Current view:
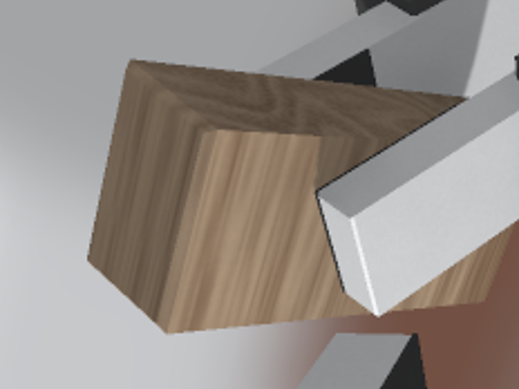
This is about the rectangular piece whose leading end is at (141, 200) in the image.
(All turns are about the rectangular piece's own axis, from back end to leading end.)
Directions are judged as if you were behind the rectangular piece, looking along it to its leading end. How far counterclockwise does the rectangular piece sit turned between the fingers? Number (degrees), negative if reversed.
2.9
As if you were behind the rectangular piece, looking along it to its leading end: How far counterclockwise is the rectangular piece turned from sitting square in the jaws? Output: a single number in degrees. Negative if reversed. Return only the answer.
2.9
